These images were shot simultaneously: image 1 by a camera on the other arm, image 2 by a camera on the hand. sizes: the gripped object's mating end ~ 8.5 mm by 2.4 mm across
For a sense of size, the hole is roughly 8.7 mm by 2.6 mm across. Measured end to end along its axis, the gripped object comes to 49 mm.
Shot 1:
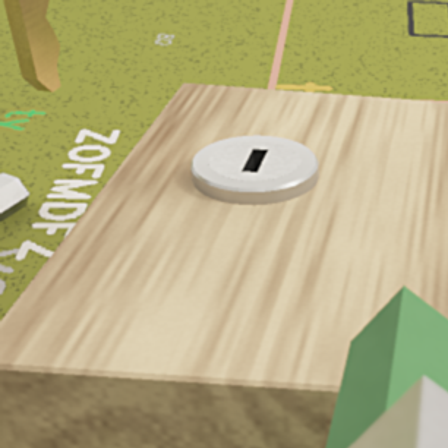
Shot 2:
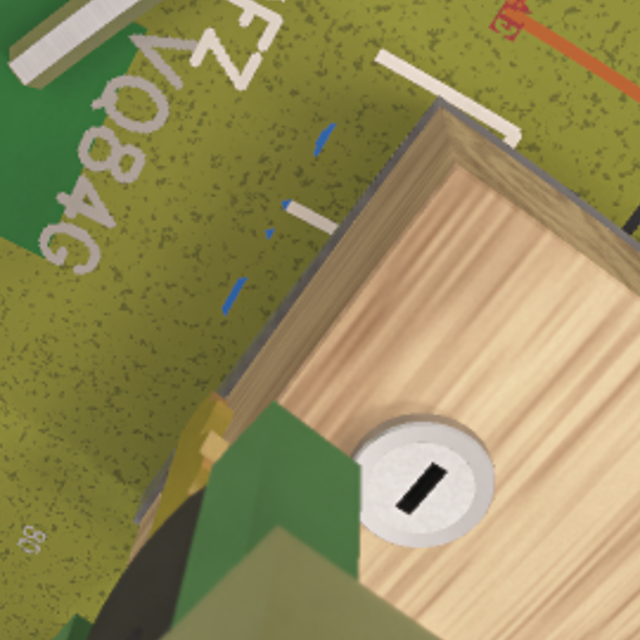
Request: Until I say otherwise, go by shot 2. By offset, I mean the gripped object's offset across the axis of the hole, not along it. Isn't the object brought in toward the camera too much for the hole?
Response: Yes
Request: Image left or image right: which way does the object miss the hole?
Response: Image left
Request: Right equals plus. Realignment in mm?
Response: 26.8 mm
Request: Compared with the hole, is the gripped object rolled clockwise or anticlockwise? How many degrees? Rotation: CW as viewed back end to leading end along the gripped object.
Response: clockwise, 6.4°
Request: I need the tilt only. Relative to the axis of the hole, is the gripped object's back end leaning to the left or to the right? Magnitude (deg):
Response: 0.0°
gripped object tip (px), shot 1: x=49, y=88
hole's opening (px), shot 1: x=255, y=160
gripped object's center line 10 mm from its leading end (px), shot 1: x=33, y=22
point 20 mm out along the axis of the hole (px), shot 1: x=244, y=35
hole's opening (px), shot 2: x=421, y=489
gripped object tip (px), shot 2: x=214, y=403
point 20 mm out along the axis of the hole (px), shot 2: x=426, y=581
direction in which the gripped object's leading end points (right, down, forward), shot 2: [0.00, -0.51, 0.86]
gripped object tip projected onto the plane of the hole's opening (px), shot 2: x=224, y=367
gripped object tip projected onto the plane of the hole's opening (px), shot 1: x=62, y=145
